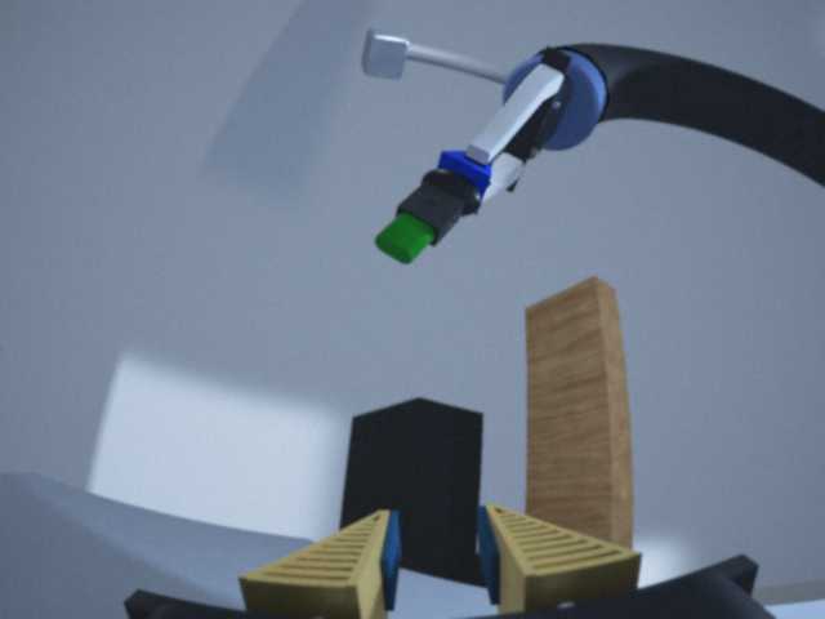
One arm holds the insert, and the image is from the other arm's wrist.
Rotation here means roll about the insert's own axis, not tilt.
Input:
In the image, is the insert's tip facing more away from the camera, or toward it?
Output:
toward
